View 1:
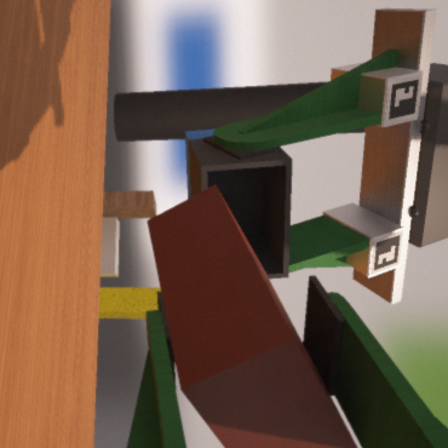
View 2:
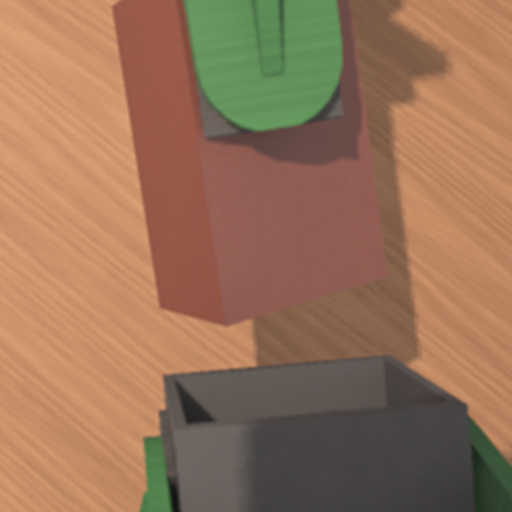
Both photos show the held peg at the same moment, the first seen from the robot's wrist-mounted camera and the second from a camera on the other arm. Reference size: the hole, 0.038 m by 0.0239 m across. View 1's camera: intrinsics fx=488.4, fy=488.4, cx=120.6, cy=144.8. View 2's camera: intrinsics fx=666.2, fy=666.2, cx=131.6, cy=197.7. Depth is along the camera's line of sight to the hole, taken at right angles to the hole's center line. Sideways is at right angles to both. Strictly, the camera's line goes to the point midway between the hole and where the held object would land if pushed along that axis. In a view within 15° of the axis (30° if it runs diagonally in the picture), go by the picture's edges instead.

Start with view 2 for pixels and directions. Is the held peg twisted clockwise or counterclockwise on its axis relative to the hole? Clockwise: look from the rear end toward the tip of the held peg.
counterclockwise
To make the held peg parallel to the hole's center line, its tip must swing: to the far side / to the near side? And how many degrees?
near side, 3°
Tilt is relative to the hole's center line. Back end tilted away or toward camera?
toward
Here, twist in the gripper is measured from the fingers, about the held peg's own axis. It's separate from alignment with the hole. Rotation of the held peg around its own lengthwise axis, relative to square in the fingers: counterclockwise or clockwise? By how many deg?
counterclockwise, 26°
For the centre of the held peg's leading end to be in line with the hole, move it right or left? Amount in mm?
right, 2.8 mm
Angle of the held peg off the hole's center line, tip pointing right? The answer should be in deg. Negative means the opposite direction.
4
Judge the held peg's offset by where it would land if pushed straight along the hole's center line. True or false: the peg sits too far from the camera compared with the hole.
True
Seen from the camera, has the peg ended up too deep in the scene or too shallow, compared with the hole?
Too deep
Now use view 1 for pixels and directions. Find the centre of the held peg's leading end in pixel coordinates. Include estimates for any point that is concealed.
(208, 248)
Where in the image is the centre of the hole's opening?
(246, 224)
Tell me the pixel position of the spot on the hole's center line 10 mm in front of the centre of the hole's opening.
(255, 240)
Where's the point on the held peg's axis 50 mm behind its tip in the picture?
(265, 397)
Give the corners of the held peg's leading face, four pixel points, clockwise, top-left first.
(146, 220), (215, 184), (266, 274), (202, 305)
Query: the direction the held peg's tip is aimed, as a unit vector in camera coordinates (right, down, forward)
[-0.06, -0.39, 0.92]
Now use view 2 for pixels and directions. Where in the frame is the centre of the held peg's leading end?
(272, 292)
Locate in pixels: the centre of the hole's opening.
(296, 387)
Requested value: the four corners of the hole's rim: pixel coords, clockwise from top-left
(173, 376), (383, 358), (449, 401), (186, 424)
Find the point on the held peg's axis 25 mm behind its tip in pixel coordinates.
(252, 157)
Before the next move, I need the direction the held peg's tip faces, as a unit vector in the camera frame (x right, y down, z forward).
[0.16, 0.99, 0.06]
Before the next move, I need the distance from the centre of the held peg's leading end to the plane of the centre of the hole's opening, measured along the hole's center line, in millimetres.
13.0 mm
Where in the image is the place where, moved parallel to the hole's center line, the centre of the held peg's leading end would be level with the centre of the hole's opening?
(277, 363)
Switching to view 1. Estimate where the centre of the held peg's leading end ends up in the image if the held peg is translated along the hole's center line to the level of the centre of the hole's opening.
(201, 226)
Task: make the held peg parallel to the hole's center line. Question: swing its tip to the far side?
yes
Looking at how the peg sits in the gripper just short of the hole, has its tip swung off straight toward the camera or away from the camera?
Its tip has swung 5° toward the camera.
